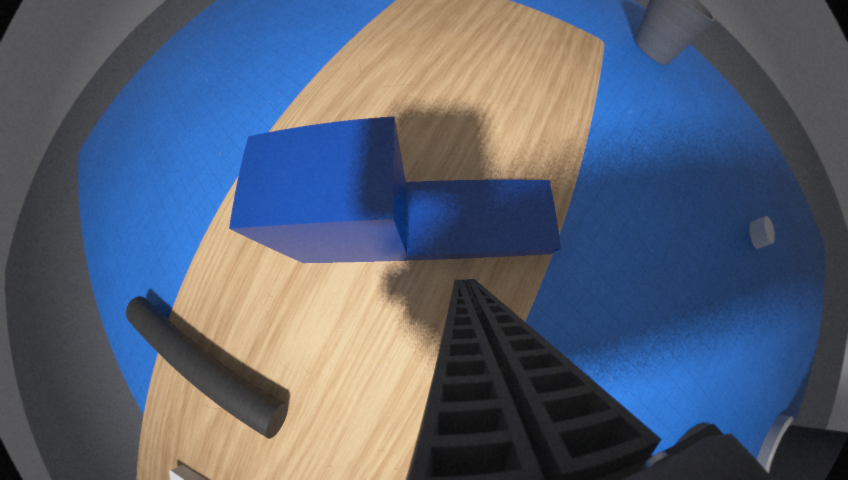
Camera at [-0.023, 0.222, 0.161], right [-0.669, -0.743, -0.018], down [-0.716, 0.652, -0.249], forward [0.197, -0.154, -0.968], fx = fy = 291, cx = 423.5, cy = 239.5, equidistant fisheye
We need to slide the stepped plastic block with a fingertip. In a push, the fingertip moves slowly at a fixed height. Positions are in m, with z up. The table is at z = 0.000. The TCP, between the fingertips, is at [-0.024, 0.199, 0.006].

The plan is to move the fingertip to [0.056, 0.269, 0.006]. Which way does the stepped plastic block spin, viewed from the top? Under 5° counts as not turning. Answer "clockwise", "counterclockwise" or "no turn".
no turn

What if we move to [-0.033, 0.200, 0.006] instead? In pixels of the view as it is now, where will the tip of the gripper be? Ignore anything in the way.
[473, 298]
